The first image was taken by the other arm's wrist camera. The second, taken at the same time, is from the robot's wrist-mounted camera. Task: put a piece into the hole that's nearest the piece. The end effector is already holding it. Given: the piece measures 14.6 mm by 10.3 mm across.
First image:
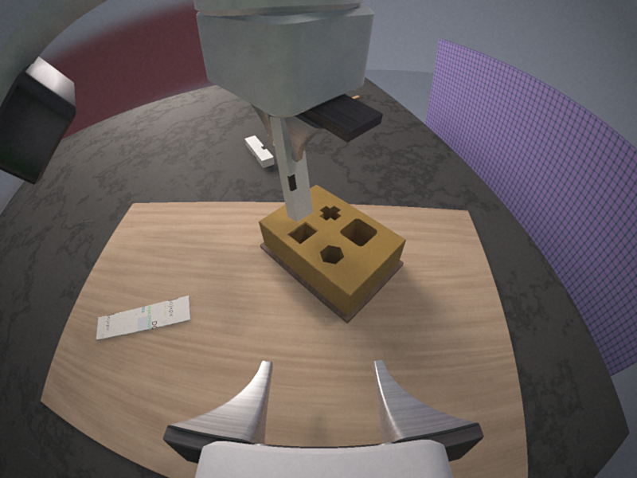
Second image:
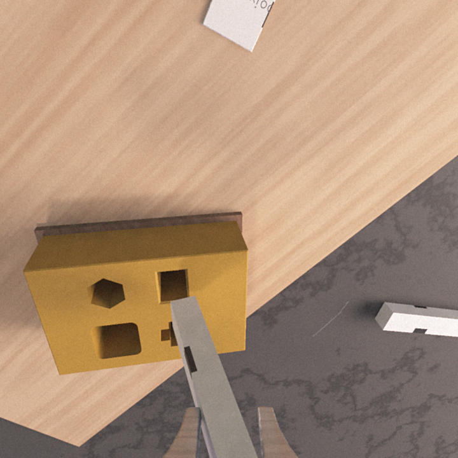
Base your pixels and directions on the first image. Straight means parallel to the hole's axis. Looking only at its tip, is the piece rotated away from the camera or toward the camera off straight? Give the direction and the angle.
Toward the camera, 10°
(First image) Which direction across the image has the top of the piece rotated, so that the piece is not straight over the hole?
Left
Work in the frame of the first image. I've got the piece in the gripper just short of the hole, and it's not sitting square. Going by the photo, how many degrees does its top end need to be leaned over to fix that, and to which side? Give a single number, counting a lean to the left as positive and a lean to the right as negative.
-3°
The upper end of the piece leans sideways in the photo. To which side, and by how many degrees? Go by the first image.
Left, 3°
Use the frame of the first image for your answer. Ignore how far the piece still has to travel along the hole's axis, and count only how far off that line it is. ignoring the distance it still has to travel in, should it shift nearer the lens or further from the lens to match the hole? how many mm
nearer the lens, 4.5 mm
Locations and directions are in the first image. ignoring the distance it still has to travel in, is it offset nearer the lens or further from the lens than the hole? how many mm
further from the lens, 4.5 mm
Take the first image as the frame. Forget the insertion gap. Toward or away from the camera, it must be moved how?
Toward the camera
